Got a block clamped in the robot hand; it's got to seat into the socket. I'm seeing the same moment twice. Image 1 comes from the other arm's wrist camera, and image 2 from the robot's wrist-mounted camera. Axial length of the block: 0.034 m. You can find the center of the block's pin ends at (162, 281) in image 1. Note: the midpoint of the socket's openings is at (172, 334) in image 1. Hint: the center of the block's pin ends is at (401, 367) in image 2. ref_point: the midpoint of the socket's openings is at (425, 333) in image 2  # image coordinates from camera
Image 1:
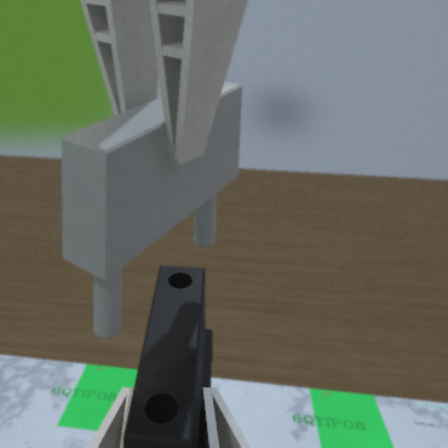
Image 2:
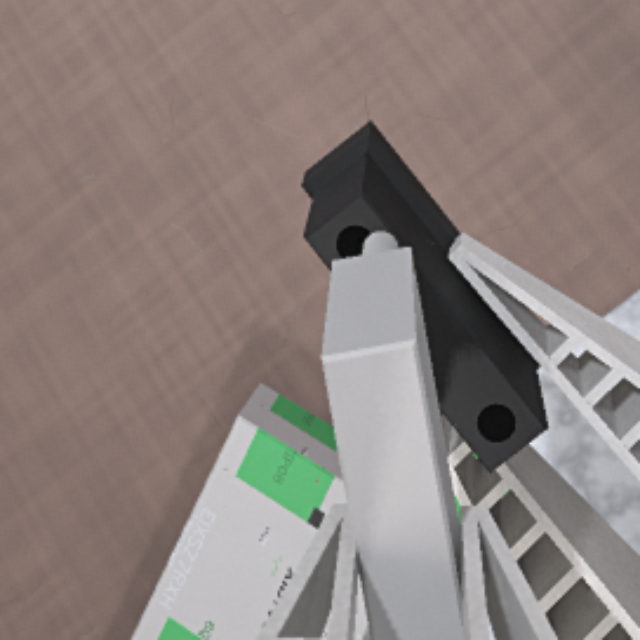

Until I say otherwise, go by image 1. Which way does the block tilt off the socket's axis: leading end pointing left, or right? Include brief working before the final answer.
Leading end at (162, 281)
20 mm back along its center line: (164, 180)
If it were straight, that would be at (159, 179)
The difference has a component of 4.4 px right
At about 5.58 px/mm, that's 4.4 / 5.58 = 0.8 mm
Its back end leans asin(0.8 / 20) = 2° that way, so its leading end points left
Answer: Left

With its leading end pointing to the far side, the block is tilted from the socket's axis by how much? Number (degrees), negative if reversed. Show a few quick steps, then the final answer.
Leading end at (162, 281)
20 mm back along its center line: (164, 180)
If it were straight, that would be at (159, 179)
The difference has a component of 0.4 px to the near side
At about 2.59 px/mm, that's 0.4 / 2.59 = 0.2 mm
Its back end leans asin(0.2 / 20) = 1° that way, so its leading end points to the far side
Answer: 1

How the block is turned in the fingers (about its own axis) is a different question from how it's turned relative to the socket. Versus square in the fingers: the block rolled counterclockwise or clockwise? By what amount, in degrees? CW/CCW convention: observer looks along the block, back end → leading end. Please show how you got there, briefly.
Across its leading end, its midline runs from (152, 277) to (171, 286)
Square in the fingers, that would run from (154, 276) to (170, 287)
So it's rolled about 11° counterclockwise
Answer: Counterclockwise, 11°

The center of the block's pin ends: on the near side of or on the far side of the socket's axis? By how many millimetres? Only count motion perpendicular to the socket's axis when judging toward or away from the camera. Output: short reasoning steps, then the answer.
Image 1: leading end at (162, 281), socket at (172, 334)
Image 2: leading end at (401, 367), socket at (425, 333)
Let g be the gap along the axis, d the offset away from image 1's camera, and s the offset to the right in image 1
s ≈ -1.7 mm
In image 1 it looks 8.3 mm out along the axis: 0.76 g + 0.65 d + 0.01 s = 8.3
In image 2 it looks 3.6 mm out along the axis: 0.48 g - 0.62 d - 0.62 s = 3.6
Solving: g = 8.7 mm, d = 2.6 mm
Answer: Far side, 2.6 mm

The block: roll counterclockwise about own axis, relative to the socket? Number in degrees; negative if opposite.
-28

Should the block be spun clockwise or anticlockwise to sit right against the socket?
anticlockwise
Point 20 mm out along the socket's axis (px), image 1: (170, 232)
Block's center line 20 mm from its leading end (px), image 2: (405, 474)
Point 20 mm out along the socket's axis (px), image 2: (427, 431)
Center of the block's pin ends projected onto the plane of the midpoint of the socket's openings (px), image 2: (402, 329)
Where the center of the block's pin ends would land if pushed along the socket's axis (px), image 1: (162, 323)

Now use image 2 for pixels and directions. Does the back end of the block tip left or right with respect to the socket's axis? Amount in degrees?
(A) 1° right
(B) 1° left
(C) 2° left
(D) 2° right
D

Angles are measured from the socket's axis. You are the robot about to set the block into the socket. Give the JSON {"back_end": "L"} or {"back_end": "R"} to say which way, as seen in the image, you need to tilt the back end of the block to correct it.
{"back_end": "L"}
